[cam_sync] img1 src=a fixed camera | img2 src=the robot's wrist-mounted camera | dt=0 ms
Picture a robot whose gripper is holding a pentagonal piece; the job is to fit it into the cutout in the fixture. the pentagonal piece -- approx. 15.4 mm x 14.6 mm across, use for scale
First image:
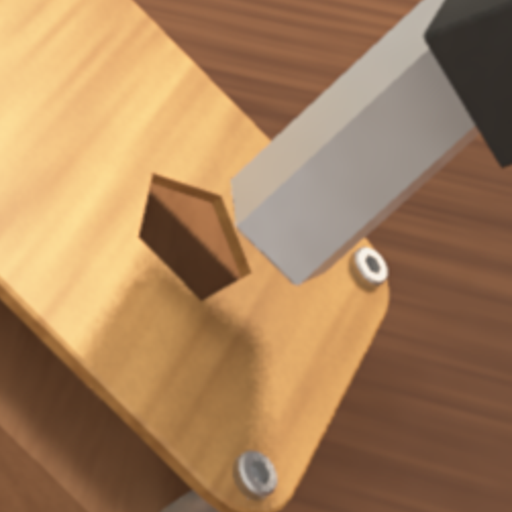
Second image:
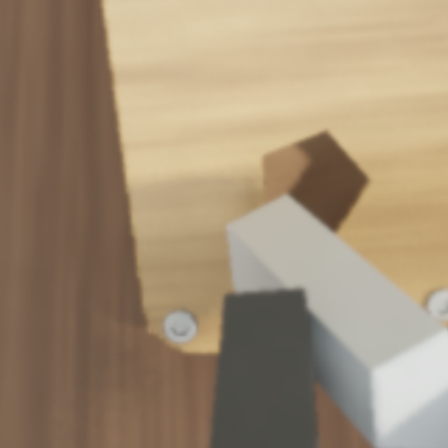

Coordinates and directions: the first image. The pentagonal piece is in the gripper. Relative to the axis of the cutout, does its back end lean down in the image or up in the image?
Up

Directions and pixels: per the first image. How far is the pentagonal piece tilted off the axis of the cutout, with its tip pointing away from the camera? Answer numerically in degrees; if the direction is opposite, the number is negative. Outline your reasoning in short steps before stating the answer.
If it were straight, the pentagonal piece would be seen about 52° from end-on
It's seen about 70° from end-on
Its back end leans 70 - 52 = 18° farther from the camera, so its tip points closer to the camera
Answer: -18

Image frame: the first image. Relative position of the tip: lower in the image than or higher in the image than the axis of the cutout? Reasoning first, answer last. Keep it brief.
Tip at (272,237), cutout at (193,235)
Gap along the axis ≈ 13.3 mm
Pushed straight in, it lands at (199,291)
Its miss has a component of 48.4 px down in the image
Scale that way ≈ 8.49 px/mm
Offset = 48.4 / 8.49 = 5.7 mm
Answer: Lower

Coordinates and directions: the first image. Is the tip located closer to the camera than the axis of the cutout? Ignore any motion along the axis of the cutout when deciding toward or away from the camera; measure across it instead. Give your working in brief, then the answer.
The first image: tip at (272,237), cutout at (193,235)
The second image: tip at (273,247), cutout at (312,185)
Let g be the gap along the axis, d the offset away from the first image's camera, and s the offset downward in the first image
s ≈ 5.7 mm
In the first image it looks 6.9 mm out along the axis: 0.77 g + 0.64 d - 0.01 s = 6.9
In the second image it looks -6.4 mm across the axis (right is positive): 0.98 d - 0.21 s = -6.4
Solving: g = 13.4 mm, d = -5.3 mm
Answer: Yes

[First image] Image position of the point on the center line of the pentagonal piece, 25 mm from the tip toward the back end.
(429,92)

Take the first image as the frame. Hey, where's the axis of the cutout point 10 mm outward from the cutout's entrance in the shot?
(246,194)

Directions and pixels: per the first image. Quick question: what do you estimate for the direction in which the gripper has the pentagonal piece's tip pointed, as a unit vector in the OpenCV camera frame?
[-0.70, 0.67, 0.23]

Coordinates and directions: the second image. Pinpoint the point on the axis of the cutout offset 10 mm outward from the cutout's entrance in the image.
(314,207)

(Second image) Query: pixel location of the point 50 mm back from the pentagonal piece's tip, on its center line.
(410,378)

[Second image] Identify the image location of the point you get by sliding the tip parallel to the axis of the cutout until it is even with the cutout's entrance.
(273,216)

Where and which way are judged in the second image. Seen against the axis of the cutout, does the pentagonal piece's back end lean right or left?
Right

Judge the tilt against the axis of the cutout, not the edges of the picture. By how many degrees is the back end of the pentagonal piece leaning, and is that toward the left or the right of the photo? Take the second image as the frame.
18°, toward the right.

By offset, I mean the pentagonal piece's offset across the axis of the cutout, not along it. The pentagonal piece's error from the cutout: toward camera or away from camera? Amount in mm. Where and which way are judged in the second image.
Away from camera, 4.7 mm.

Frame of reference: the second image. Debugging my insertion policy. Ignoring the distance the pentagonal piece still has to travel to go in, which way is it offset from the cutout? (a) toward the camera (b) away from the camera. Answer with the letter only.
b
